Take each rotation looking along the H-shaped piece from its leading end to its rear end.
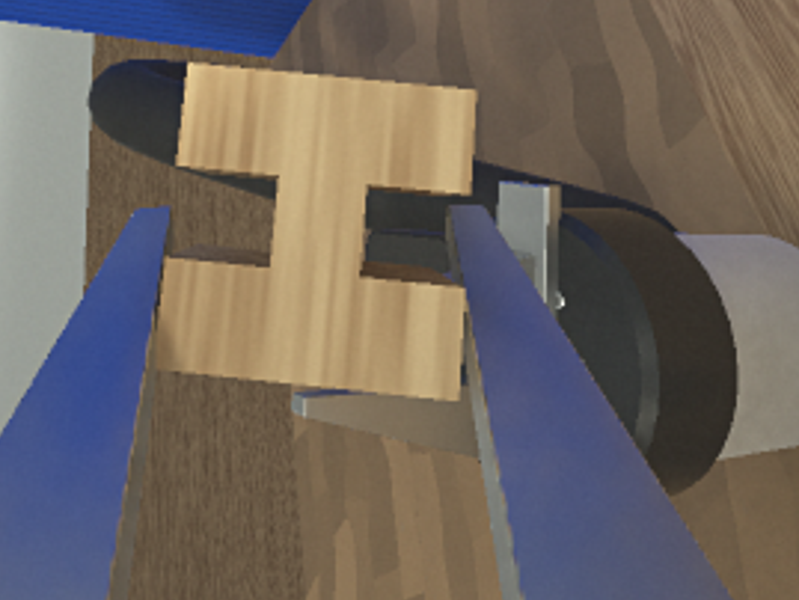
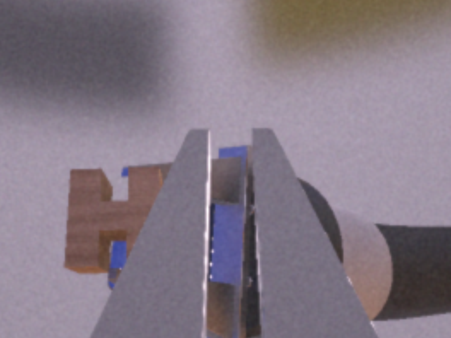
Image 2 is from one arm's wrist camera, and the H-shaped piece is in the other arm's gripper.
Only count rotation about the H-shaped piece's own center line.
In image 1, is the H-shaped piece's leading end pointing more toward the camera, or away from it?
Away
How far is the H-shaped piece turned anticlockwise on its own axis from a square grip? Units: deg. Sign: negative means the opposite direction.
+6
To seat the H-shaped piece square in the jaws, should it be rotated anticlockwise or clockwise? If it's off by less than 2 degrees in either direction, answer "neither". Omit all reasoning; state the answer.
Clockwise
